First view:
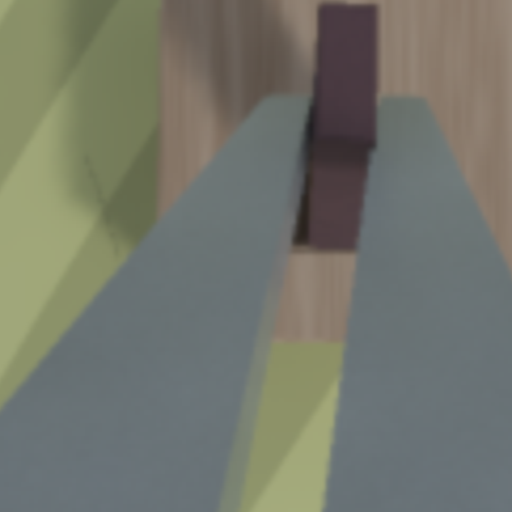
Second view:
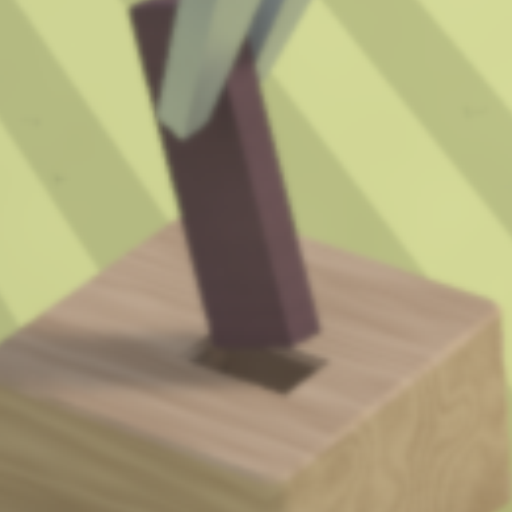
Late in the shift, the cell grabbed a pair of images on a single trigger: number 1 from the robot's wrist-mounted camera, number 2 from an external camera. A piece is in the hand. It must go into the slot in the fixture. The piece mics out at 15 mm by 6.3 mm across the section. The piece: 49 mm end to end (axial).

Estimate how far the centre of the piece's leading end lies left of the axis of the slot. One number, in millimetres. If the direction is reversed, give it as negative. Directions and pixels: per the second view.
-2.1

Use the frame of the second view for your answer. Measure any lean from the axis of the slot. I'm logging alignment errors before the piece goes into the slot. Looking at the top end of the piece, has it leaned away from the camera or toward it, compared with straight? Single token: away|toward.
away

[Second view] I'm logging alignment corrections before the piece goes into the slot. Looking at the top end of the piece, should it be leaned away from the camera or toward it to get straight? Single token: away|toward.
toward

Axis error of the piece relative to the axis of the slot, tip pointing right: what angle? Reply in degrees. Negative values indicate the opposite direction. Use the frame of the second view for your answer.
8.8

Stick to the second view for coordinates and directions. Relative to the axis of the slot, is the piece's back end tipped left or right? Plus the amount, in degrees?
8.8° left

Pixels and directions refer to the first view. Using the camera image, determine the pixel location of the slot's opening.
(323, 183)

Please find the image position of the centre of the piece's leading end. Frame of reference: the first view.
(332, 194)

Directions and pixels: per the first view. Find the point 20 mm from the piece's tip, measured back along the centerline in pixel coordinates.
(337, 151)

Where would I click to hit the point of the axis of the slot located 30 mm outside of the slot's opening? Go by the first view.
(297, 192)

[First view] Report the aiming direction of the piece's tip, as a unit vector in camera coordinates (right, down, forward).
[-0.13, 0.32, 0.94]

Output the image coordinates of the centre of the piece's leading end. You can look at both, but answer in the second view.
(267, 340)

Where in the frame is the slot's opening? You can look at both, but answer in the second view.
(253, 359)

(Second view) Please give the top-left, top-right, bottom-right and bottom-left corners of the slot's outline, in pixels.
(187, 355), (224, 328), (320, 362), (283, 390)

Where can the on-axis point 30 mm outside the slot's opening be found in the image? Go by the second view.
(236, 171)

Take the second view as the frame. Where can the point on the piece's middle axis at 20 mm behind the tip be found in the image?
(233, 204)

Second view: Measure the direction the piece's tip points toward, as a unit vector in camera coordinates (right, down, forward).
[0.23, 0.92, 0.32]

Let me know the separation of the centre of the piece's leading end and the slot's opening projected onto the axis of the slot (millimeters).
2.6

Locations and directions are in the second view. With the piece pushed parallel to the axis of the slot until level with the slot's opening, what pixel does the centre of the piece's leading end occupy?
(268, 356)

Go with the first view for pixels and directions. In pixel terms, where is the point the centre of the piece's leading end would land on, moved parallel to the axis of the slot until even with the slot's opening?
(334, 193)
